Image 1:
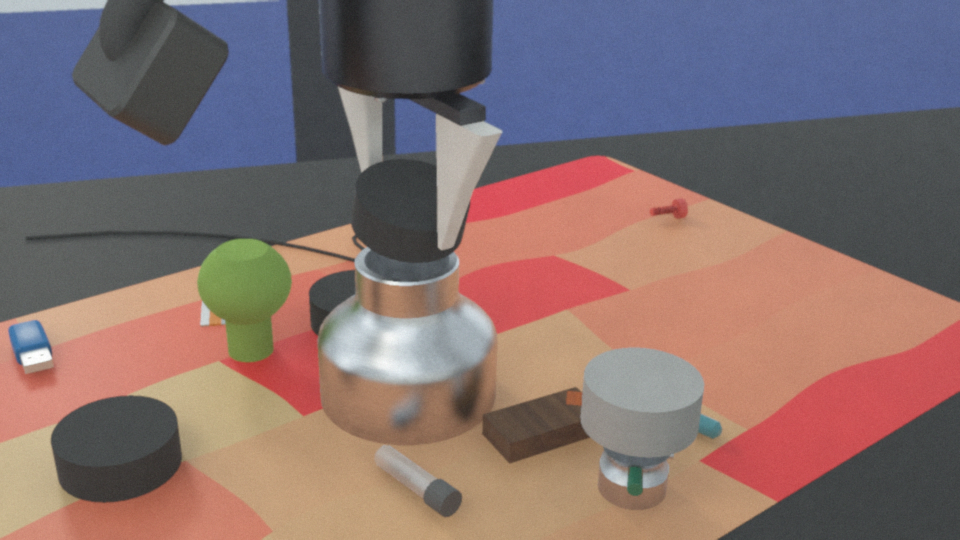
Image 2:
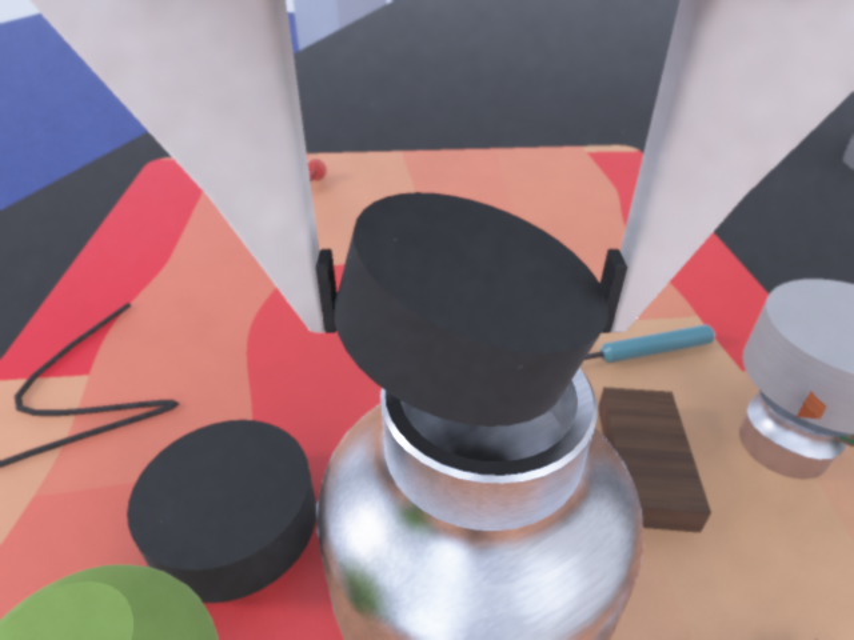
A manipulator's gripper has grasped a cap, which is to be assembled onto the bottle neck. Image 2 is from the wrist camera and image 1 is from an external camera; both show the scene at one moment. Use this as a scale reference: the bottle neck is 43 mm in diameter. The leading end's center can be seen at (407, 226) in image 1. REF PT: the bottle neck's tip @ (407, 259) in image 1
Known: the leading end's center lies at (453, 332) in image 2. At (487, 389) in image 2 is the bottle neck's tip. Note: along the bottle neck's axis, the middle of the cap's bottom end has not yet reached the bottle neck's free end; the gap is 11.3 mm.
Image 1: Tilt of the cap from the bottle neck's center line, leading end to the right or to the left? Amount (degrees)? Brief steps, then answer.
Leading end at (407, 226)
10 mm back along its center line: (410, 207)
If it were straight, that would be at (406, 203)
The difference has a component of 3.9 px to the right
At about 2.45 px/mm, that's 3.9 / 2.45 = 1.6 mm
Its top leans asin(1.6 / 10) = 9° that way, so its leading end points to the left
So: 9° left
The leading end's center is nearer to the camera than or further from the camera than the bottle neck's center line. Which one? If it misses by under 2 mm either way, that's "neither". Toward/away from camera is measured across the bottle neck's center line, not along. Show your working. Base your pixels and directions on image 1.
Image 1: leading end at (407, 226), bottle neck at (407, 259)
Image 2: leading end at (453, 332), bottle neck at (487, 389)
Let g be the gap along the axis, d the offset away from image 1's camera, and s the offset to the right in image 1
s ≈ 0.2 mm
In image 1 it looks 13.8 mm out along the axis: 0.9 g + 0.44 d = 13.8
In image 2 it looks -7.6 mm across the axis (right is positive): -0.93 d + 0.37 s = -7.6
Solving: g = 11.3 mm, d = 8.3 mm
So: Further
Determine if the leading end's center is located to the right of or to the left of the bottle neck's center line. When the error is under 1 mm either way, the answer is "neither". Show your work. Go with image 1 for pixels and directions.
Leading end at (407, 226), bottle neck at (407, 259)
Gap along the axis ≈ 11.3 mm
Pushed straight on, it lands at (407, 250)
Its miss has a component of 0.6 px to the right
Scale that way ≈ 2.41 px/mm
Offset = 0.6 / 2.41 = 0.2 mm
So: neither
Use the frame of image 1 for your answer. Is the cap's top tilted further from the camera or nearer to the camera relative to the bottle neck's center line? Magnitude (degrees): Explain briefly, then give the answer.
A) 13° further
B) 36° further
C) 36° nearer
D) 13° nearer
If it were straight, the cap would be seen about 65° from end-on
It's seen about 52° from end-on
Its top leans 65 - 52 = 13° nearer to the camera, so its leading end points further from the camera
So: D
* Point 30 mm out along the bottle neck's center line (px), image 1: (406, 191)
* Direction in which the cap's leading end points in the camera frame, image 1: [-0.19, 0.74, 0.64]
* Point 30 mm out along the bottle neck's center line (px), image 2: (499, 263)
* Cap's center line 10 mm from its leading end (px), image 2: (471, 292)
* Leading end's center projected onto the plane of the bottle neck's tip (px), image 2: (452, 374)
